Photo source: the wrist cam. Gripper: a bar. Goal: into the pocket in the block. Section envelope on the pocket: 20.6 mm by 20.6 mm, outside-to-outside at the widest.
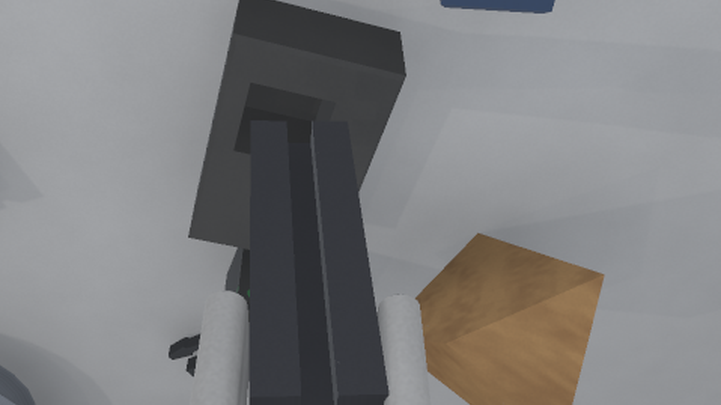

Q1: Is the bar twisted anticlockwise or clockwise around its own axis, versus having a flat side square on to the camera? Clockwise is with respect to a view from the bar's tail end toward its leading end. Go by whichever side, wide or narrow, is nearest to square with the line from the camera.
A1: clockwise
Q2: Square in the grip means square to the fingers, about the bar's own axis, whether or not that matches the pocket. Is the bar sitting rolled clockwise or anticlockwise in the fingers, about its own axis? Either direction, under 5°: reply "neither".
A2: neither
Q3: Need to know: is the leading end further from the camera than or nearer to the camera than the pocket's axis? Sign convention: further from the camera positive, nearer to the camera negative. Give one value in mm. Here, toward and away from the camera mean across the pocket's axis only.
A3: -7.3
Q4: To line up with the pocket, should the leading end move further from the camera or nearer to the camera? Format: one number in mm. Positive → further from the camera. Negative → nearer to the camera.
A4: +7.3
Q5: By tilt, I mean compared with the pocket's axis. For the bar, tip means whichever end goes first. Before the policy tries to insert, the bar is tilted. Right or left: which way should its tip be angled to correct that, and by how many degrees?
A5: Right, 4 degrees
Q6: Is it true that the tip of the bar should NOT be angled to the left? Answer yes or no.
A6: yes
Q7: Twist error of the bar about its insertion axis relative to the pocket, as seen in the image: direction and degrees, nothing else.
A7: counterclockwise 12°
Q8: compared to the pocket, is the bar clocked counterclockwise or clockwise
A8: counterclockwise
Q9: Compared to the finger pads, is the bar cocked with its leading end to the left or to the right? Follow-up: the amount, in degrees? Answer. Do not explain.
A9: 4° left
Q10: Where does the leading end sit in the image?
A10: (297, 159)
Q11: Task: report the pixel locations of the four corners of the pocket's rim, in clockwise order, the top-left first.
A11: (250, 82), (336, 102), (313, 168), (233, 150)
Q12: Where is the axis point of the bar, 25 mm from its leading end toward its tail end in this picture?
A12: (303, 240)
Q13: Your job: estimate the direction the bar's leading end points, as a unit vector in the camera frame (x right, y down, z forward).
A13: [-0.06, -0.67, 0.74]
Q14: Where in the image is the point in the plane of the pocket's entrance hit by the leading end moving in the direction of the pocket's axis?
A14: (300, 102)
